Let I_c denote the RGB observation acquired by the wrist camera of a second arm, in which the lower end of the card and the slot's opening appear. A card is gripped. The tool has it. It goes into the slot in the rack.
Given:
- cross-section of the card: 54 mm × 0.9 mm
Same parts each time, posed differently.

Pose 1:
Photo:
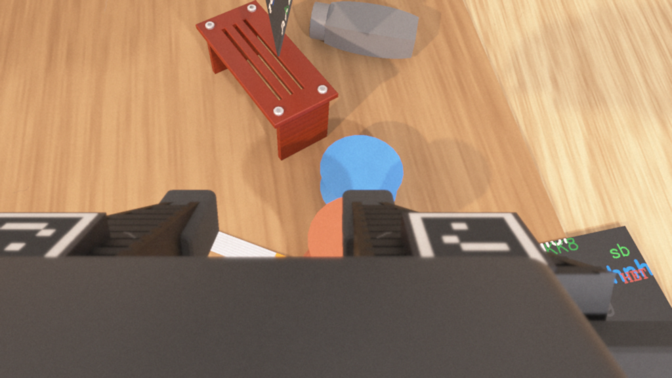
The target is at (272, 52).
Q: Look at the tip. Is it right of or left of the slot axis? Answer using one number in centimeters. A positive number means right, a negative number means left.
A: +0.03
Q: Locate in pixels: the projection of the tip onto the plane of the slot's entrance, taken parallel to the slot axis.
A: (273, 52)

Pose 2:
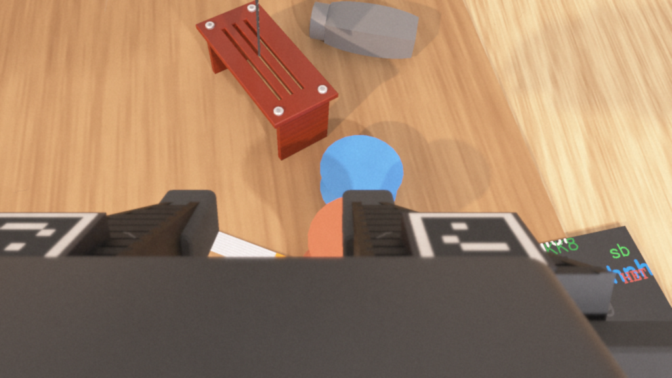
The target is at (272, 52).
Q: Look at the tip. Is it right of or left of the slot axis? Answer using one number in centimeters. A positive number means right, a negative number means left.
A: -0.59
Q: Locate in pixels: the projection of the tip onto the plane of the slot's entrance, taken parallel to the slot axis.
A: (260, 47)

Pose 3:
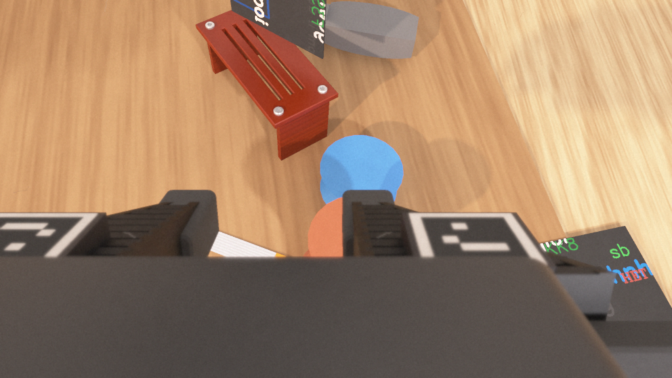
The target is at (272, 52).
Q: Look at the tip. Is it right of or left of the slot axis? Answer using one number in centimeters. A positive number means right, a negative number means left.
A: +0.24
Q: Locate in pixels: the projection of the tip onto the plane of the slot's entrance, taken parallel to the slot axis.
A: (277, 50)
